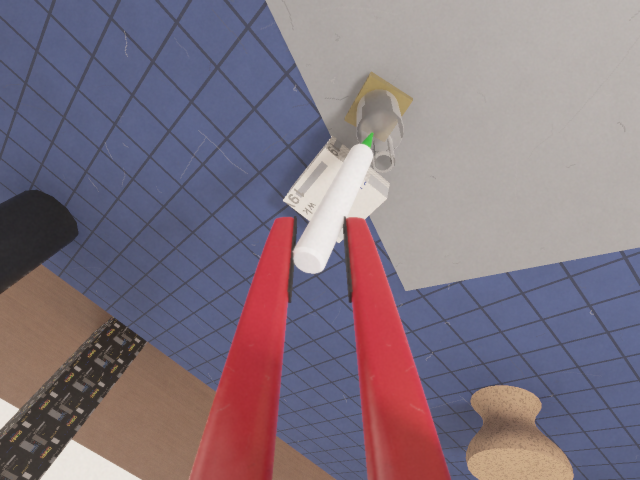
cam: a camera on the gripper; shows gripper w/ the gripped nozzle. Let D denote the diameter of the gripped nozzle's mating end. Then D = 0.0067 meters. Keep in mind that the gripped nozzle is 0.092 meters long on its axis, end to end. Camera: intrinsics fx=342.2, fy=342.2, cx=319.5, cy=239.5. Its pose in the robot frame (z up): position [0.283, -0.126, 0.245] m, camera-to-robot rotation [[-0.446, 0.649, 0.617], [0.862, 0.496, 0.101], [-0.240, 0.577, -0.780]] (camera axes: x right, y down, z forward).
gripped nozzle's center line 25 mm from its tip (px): (360, 157)
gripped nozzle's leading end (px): (372, 133)
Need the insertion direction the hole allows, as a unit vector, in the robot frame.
[0.00, -0.17, -0.98]
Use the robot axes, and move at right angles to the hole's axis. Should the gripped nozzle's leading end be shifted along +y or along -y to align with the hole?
+y
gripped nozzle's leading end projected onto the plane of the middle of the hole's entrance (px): (372, 133)
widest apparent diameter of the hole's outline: 18 px
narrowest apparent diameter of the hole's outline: 15 px
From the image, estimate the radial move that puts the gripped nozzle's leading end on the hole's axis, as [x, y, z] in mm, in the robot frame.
[10.6, 13.1, -2.3]
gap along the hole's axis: 0.0003 m
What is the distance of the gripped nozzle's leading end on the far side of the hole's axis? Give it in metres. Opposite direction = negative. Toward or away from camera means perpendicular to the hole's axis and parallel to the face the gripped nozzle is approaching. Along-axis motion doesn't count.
-0.0165
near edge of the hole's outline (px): (382, 155)
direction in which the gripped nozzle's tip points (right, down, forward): [0.31, -0.63, 0.71]
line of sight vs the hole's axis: 29°
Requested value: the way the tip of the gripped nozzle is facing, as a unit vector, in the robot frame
[-0.11, 0.03, -0.99]
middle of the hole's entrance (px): (383, 162)
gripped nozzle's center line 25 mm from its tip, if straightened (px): (373, 158)
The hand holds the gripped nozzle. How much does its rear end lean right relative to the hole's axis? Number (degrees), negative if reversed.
-13
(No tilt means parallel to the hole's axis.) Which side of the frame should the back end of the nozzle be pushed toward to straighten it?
Right
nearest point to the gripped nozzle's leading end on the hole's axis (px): (383, 163)
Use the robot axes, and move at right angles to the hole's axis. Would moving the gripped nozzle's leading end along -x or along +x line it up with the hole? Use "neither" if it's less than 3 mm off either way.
+x
